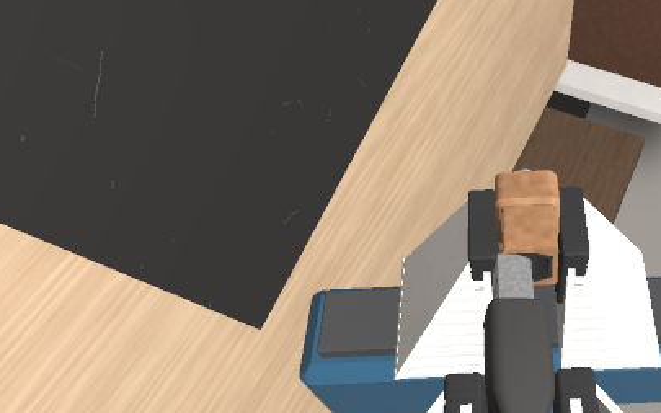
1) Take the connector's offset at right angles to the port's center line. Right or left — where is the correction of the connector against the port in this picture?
Right
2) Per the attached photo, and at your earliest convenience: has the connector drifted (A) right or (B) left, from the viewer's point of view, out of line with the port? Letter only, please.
B
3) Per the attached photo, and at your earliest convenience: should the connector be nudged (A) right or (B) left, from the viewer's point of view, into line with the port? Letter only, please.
A
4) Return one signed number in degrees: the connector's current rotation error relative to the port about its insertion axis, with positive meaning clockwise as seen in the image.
11
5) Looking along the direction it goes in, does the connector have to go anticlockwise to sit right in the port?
Yes
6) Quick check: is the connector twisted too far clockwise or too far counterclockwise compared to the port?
clockwise
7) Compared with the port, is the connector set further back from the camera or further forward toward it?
Further forward
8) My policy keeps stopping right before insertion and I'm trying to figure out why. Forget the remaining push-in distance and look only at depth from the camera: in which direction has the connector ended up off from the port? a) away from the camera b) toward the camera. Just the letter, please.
b
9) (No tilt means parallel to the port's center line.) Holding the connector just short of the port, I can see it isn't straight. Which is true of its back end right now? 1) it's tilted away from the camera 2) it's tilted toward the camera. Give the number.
1
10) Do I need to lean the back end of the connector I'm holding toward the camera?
Yes.
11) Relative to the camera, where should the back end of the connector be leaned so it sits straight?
Toward the camera
